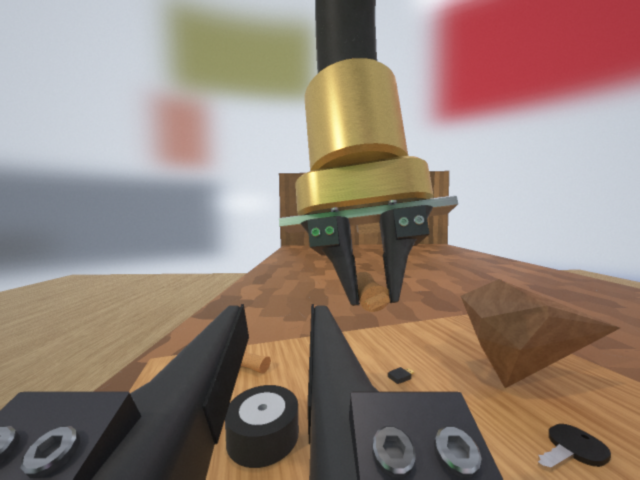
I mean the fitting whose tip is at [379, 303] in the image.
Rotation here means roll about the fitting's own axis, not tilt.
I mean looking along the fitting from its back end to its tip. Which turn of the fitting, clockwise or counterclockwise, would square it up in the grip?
counterclockwise
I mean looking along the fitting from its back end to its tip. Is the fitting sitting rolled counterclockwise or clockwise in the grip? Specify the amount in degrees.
clockwise, 15.8°
